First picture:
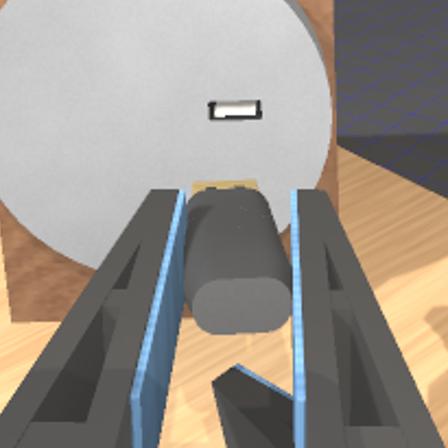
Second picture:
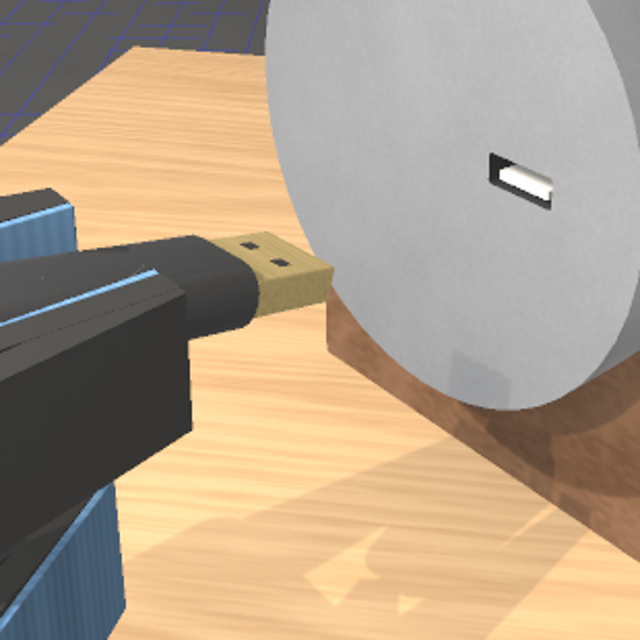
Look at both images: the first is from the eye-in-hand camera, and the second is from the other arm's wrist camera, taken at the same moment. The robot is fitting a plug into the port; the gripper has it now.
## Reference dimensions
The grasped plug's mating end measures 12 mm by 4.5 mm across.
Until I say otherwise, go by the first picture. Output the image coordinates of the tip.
(224, 192)

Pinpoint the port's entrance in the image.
(235, 110)

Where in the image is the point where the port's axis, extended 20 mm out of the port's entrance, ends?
(229, 149)

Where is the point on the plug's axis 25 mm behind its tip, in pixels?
(231, 234)

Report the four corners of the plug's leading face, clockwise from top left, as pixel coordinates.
(191, 181), (255, 179), (256, 203), (192, 205)

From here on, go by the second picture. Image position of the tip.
(297, 265)

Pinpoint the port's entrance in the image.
(519, 181)

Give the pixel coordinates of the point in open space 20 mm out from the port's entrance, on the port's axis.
(411, 222)

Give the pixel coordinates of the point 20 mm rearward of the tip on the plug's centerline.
(158, 291)

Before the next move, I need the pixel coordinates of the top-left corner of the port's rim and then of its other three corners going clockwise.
(489, 151), (552, 179), (550, 211), (488, 182)

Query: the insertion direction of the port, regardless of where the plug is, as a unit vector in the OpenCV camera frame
[0.70, -0.24, 0.68]

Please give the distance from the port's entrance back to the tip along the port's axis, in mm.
37.9

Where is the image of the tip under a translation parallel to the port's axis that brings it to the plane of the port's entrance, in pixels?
(519, 179)

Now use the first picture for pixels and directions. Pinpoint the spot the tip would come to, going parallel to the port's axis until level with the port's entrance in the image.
(234, 109)

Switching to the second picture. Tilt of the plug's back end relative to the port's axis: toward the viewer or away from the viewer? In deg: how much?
14 degrees toward

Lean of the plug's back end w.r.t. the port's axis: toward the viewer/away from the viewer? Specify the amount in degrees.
14 degrees toward

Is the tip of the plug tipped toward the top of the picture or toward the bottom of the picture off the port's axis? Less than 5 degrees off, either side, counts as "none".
Down

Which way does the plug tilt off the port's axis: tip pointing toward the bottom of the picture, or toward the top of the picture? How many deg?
8 degrees down

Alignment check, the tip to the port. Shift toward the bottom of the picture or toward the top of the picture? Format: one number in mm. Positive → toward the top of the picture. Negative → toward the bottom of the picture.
-0.2

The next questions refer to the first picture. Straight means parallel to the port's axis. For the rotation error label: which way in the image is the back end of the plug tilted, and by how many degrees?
Right, 4°

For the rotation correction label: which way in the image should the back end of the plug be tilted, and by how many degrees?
Left, 4°
